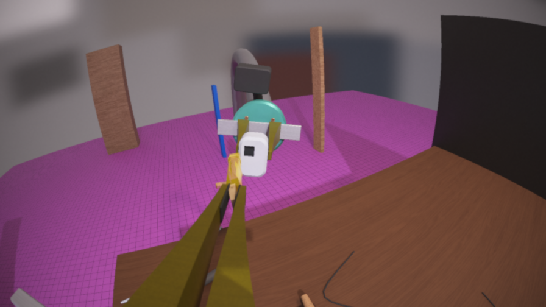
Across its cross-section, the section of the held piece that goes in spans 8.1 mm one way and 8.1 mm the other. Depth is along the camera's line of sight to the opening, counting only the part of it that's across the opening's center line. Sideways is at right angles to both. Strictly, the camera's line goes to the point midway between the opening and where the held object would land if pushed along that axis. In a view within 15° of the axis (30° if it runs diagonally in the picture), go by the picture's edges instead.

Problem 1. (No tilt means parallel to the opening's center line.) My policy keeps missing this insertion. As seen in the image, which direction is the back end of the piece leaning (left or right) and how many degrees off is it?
Right, 7 degrees

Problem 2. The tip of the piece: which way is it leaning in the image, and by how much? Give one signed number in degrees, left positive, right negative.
7°

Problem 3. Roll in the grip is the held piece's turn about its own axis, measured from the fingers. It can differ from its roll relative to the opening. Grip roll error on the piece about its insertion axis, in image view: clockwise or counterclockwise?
counterclockwise

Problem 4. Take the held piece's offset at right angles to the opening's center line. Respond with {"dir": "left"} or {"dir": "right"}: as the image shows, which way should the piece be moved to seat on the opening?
{"dir": "right"}

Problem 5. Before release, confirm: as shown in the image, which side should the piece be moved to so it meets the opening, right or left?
Right

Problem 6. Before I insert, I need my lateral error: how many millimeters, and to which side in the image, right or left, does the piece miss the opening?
8.6 mm, left

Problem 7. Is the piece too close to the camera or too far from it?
Too far

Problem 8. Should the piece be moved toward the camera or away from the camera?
toward the camera

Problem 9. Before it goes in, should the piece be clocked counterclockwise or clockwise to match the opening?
clockwise
